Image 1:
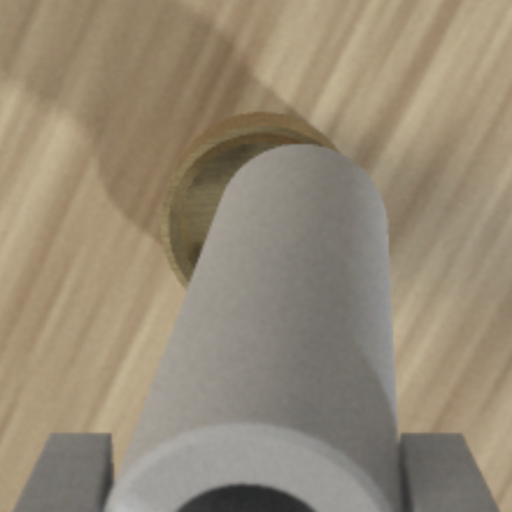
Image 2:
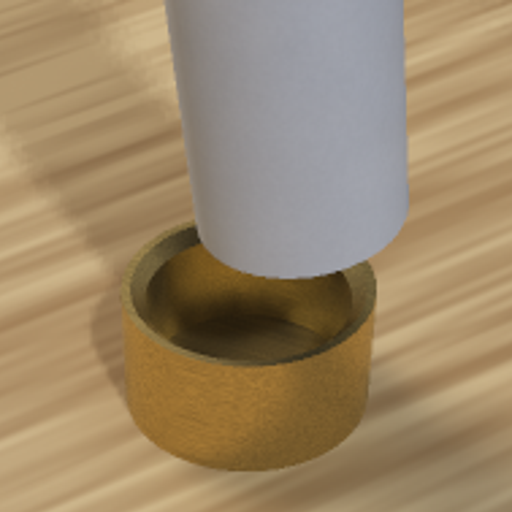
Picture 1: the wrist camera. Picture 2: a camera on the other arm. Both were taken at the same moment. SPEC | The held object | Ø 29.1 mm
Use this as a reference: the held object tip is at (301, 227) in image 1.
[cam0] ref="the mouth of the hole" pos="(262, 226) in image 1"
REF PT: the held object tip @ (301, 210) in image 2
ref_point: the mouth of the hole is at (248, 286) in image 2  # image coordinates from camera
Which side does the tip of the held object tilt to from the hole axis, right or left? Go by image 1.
Right
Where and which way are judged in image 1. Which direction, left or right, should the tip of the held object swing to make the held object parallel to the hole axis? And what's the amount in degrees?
Left, 4.5°
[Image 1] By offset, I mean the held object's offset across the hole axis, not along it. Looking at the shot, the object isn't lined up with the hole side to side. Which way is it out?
Right
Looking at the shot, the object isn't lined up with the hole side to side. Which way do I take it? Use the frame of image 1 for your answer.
Left
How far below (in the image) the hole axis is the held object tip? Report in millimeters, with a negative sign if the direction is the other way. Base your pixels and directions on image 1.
-2.6
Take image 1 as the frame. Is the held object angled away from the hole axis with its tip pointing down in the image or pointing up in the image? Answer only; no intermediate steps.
Up
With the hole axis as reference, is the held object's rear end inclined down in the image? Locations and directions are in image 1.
Yes
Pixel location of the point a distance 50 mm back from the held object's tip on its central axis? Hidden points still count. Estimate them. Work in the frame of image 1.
(284, 337)
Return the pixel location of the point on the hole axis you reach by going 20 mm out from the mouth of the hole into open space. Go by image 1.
(262, 252)
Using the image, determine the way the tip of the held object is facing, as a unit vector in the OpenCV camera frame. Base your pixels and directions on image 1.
[0.08, -0.35, 0.93]
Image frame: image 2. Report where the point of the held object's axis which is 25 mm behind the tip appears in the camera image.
(287, 42)
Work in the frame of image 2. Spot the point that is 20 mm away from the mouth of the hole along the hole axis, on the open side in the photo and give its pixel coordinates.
(250, 160)
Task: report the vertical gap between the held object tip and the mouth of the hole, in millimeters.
13.0 mm
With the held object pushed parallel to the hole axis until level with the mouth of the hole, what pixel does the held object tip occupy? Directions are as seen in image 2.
(298, 290)
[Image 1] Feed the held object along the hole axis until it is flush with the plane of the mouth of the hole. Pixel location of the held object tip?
(299, 212)
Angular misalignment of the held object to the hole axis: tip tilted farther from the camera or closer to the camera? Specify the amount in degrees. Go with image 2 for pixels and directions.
Farther, 2.4°
